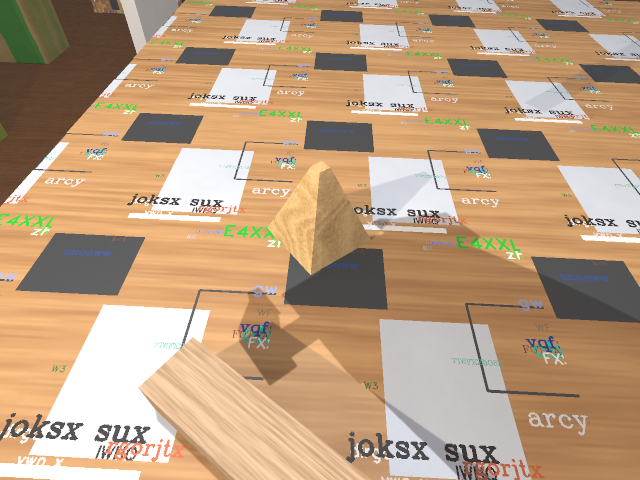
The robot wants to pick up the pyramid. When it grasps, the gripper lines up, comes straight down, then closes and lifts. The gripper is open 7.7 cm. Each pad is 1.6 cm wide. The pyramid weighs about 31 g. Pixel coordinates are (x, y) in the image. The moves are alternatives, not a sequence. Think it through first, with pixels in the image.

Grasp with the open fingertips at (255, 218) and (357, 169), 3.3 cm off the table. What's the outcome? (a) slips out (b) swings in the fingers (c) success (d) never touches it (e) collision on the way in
Way in: clear.
The fingers overlap it by 2.1 cm from their tips.
Width at the pads: 2.3 cm
Once gripped, the pads press on it about 20° from head-on.
Weight: about 31 g
Center of mass: (319, 216), 0.5 cm horizontally from the middle of where it's gripped
The pads can hold that.
Answer: c

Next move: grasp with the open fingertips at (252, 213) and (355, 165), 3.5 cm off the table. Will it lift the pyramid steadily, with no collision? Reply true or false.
Way in: clear.
The fingers overlap it by 1.9 cm from their tips.
Width at the pads: 2.1 cm
Once gripped, the pads press on it about 20° from head-on.
Weight: about 31 g
Center of mass: (319, 216), 0.6 cm horizontally from the middle of where it's gripped
The pads can hold that.
Answer: true

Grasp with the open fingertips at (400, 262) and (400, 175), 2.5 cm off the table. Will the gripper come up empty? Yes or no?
Way in: clear.
Between the pads: nothing. They close 2.1 cm to the side of it.
Answer: Yes

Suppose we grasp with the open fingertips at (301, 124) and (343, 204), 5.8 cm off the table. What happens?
Way in: clear.
Between the pads: nothing. They close 0.4 cm short of it.
Answer: The fingers miss it, and close on air.

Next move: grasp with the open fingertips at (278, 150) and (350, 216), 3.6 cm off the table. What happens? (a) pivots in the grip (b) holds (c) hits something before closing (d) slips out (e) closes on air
Way in: clear.
The fingers overlap it by 1.8 cm from their tips.
Width at the pads: 2.0 cm
Once gripped, the pads press on it about 20° from head-on.
Weight: about 31 g
Center of mass: (319, 216), 0.2 cm horizontally from the middle of where it's gripped
The pads can hold that.
Answer: b

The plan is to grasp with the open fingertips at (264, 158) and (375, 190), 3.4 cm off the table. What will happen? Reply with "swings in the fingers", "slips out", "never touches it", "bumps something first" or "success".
Way in: clear.
The fingers overlap it by 1.1 cm from their tips.
They meet a corner or a slope.
That's too steep for friction to hold.
Answer: slips out
